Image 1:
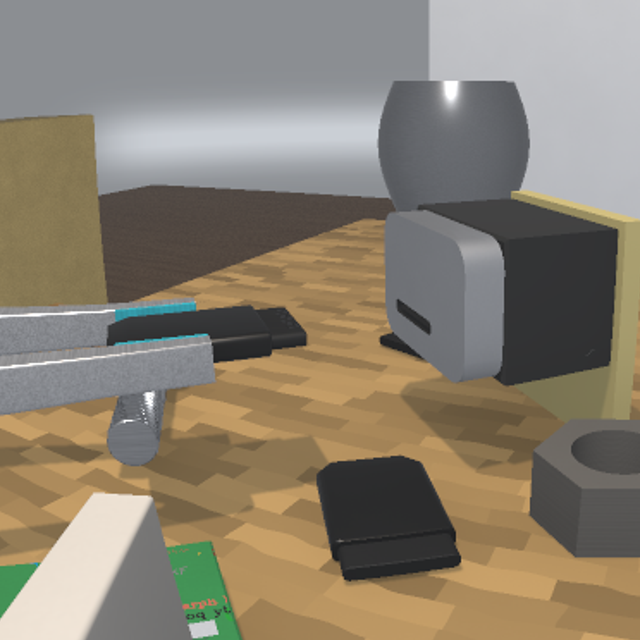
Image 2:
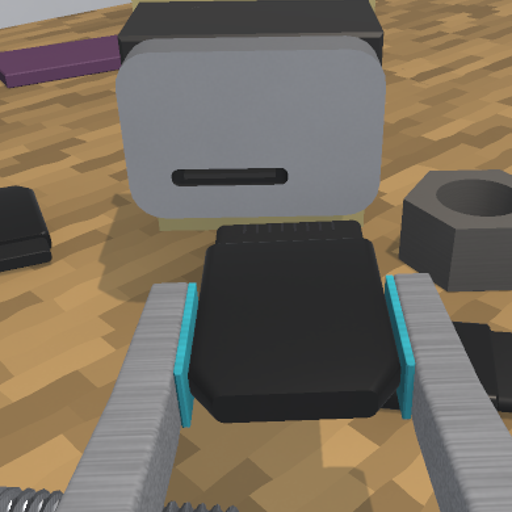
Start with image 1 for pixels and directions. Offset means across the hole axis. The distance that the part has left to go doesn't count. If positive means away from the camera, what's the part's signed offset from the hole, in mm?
-14.9 mm

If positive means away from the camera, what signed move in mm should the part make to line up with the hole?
+14.9 mm

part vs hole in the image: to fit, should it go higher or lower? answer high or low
low

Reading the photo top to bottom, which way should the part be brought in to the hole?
Toward the bottom

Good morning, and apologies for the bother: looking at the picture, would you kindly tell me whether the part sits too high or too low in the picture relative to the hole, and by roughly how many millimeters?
Too high, by 1.6 mm
